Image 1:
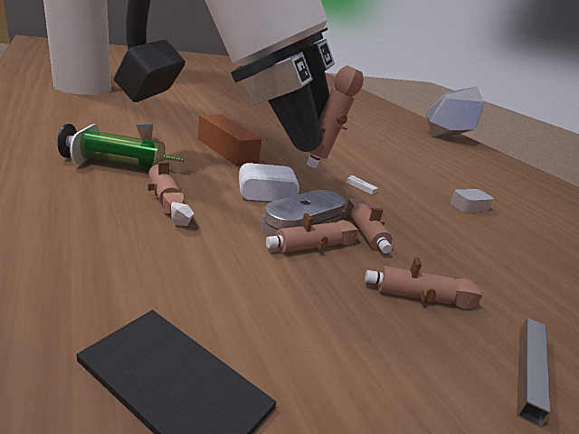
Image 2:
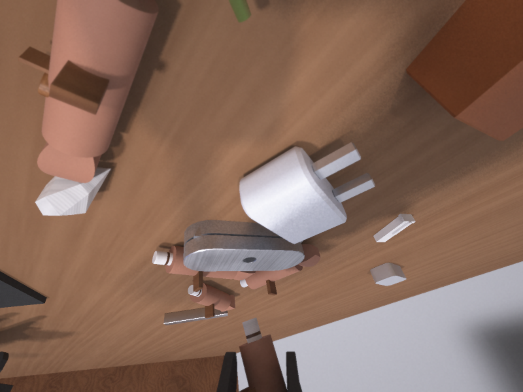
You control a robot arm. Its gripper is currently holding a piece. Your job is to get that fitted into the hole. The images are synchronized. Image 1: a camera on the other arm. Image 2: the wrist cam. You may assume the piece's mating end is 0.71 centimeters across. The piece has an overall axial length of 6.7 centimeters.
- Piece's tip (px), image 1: (311, 165)
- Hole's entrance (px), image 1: (305, 202)
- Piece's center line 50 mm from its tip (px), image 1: (342, 95)
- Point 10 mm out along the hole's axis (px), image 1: (308, 189)
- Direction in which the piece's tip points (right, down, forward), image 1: [-0.38, 0.85, 0.37]
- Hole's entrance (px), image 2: (249, 260)
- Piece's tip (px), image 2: (249, 319)
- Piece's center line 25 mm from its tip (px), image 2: (265, 380)
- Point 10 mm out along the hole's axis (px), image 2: (251, 278)
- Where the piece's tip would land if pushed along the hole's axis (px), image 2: (242, 261)
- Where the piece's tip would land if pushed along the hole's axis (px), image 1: (304, 204)

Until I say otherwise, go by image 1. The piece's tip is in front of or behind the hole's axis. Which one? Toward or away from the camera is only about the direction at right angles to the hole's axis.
In front

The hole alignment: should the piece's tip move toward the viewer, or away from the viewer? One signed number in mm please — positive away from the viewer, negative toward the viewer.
3.6

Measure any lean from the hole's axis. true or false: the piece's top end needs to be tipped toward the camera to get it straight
true

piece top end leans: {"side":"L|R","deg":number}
{"side":"R","deg":13}

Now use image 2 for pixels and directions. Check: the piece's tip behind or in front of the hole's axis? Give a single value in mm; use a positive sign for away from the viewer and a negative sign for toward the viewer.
0.3

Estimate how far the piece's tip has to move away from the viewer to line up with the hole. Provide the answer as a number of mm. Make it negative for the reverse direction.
-0.3
